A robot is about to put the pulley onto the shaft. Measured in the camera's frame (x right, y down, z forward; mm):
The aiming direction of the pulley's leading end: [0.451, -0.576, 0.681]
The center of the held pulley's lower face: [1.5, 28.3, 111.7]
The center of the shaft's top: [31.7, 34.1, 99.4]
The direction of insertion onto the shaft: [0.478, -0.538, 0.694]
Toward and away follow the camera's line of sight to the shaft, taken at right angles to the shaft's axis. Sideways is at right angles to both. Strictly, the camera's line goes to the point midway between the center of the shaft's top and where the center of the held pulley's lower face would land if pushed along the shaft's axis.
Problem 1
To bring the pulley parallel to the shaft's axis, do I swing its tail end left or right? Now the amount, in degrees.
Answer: 2.1° left
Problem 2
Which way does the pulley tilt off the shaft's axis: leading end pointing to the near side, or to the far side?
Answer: Near side
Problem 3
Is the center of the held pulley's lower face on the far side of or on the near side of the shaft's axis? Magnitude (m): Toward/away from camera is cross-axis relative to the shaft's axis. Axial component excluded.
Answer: 0.009 m to the far side
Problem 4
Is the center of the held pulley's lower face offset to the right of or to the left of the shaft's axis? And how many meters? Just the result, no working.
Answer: 0.032 m left
